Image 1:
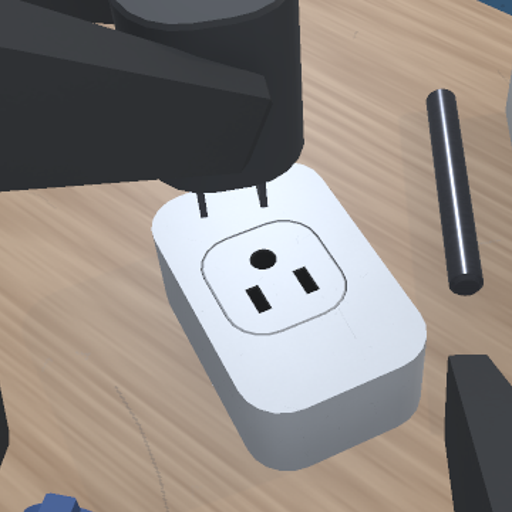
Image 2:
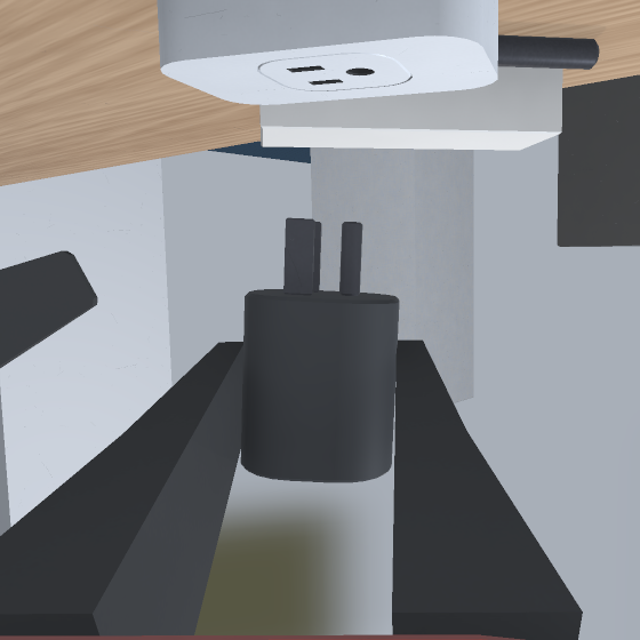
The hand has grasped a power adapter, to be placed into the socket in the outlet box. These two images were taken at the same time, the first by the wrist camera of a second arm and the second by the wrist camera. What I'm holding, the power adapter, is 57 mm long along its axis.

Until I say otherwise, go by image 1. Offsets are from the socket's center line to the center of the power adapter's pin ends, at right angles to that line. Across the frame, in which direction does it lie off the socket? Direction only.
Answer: left
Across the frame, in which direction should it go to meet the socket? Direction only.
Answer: right
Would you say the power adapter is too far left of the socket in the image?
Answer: Yes
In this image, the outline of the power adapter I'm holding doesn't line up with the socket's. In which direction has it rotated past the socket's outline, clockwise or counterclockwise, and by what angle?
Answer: Clockwise, 15°.
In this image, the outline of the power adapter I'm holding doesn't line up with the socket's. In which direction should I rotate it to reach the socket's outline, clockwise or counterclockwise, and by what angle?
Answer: Counterclockwise, 15°.
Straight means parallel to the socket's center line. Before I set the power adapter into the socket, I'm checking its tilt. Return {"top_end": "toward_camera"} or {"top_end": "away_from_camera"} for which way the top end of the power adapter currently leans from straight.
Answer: {"top_end": "toward_camera"}
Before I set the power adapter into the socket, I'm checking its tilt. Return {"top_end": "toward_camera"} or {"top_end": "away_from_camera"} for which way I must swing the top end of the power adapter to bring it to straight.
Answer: {"top_end": "away_from_camera"}
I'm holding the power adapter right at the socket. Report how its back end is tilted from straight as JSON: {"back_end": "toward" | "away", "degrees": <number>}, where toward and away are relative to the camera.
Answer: {"back_end": "toward", "degrees": 3}
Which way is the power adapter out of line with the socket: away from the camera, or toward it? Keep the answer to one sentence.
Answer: It is out of line toward the camera.
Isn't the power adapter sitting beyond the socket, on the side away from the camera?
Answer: No
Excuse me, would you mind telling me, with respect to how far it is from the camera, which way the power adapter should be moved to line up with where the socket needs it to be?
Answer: Farther from the camera
